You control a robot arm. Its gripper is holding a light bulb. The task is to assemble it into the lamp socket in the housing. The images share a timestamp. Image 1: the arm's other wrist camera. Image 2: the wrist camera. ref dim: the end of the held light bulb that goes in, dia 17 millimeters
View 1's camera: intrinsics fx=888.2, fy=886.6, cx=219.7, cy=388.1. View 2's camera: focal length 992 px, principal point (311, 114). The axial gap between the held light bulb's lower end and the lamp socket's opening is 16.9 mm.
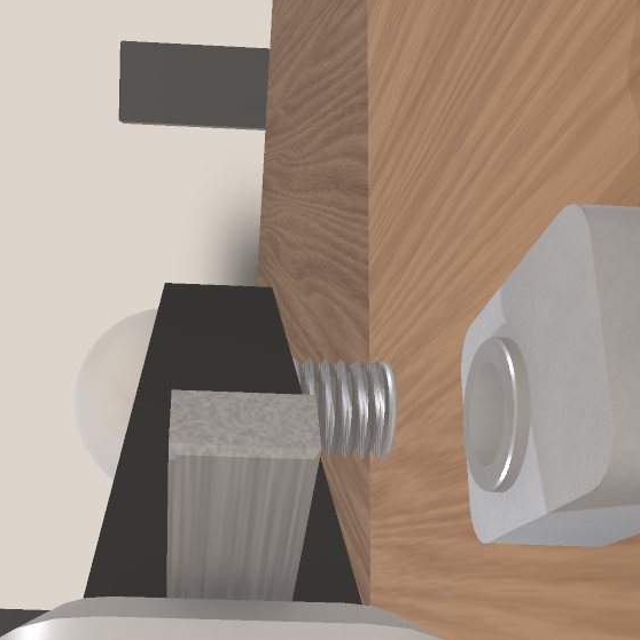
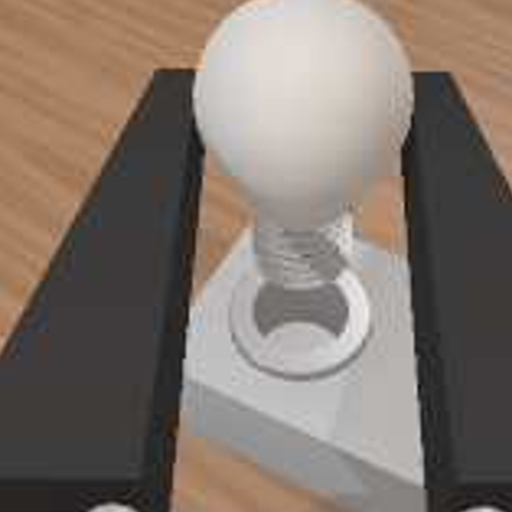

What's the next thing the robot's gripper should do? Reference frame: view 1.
It's lined up and straight, so slide it straight in.

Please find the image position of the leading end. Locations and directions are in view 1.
(387, 410)

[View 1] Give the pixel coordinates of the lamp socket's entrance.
(486, 414)

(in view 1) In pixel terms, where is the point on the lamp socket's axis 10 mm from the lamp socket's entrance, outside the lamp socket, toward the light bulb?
(427, 411)

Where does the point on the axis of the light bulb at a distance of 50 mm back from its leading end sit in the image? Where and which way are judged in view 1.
(89, 399)

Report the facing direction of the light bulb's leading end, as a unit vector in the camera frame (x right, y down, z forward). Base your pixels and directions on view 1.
[1.00, 0.04, 0.03]

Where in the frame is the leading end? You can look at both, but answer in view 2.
(301, 252)

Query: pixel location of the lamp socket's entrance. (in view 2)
(300, 310)

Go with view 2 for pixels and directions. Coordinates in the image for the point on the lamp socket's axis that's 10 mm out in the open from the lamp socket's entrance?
(301, 277)

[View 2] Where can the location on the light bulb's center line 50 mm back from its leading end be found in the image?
(304, 25)

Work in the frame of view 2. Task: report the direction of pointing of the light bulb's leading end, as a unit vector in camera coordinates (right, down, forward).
[-0.01, 0.71, 0.70]

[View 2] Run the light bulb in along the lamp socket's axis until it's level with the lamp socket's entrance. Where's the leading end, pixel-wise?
(300, 310)

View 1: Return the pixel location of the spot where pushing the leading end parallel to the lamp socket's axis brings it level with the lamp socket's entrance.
(486, 414)
